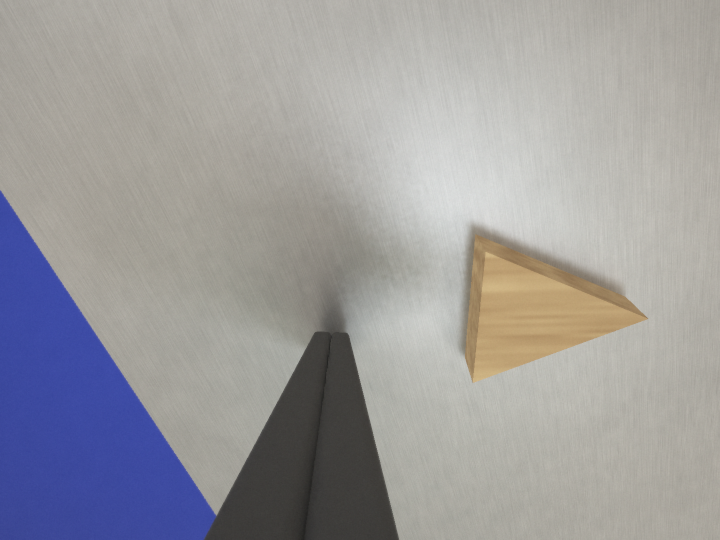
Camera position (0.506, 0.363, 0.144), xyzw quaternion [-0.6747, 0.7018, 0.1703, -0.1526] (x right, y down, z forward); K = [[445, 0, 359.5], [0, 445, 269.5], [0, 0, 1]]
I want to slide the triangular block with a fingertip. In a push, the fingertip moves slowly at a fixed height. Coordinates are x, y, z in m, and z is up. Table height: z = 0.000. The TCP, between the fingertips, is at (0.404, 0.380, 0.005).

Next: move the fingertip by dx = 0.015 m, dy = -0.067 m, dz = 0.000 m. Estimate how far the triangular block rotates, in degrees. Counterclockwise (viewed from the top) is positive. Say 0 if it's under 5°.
0

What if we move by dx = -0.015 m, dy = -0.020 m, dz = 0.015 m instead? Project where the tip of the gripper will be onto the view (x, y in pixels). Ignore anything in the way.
(387, 402)

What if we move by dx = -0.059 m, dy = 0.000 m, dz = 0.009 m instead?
(339, 473)

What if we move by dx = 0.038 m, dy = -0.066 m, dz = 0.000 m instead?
(515, 250)

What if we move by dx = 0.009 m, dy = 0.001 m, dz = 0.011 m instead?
(324, 346)

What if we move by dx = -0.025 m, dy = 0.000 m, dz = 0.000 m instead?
(335, 397)
